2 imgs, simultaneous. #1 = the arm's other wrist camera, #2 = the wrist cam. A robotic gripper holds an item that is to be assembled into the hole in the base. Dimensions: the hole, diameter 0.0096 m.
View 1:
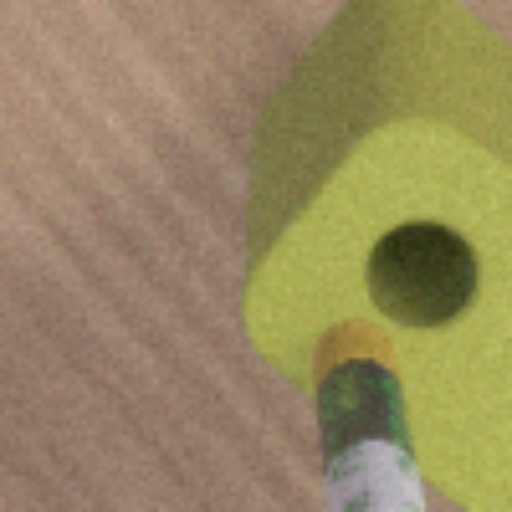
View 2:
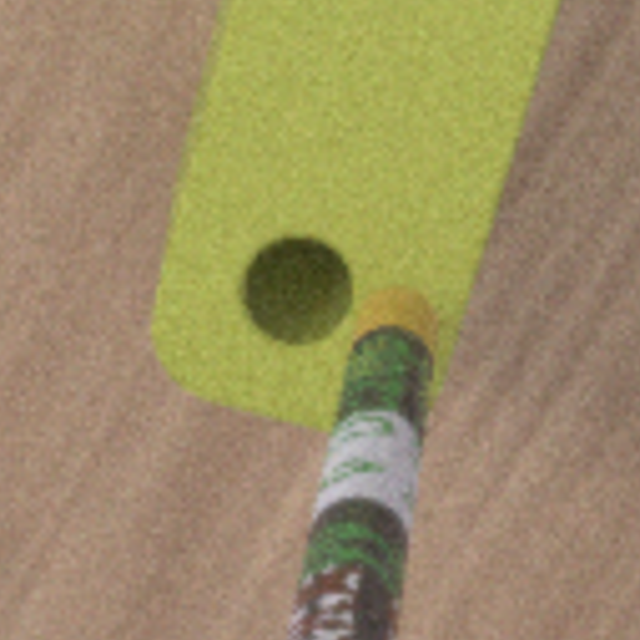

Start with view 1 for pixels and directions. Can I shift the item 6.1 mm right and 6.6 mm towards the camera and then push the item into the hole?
Not yet. Tilt the item's rear end 2 degrees left and 4 degrees away from the camera, pivoting on its leading end. Then make that move, and push it straight in.
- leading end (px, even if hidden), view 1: [353, 356]
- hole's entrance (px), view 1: [420, 277]
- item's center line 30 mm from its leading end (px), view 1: [371, 475]
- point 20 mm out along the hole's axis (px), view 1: [428, 366]
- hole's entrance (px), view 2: [298, 293]
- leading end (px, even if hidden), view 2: [398, 323]
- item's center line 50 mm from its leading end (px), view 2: [359, 539]
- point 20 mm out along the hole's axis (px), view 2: [297, 369]
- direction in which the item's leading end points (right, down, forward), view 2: [0.09, -0.45, 0.89]
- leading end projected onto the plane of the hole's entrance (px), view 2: [398, 322]
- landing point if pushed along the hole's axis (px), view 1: [353, 355]
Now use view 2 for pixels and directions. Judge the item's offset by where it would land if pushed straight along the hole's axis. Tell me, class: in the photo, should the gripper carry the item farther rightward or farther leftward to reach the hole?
It should carry it farther leftward.
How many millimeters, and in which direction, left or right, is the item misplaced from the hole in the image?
8.5 mm, right
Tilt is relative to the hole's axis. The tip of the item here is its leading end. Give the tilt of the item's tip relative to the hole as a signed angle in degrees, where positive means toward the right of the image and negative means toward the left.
+5°
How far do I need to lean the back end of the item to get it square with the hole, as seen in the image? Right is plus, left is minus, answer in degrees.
5°
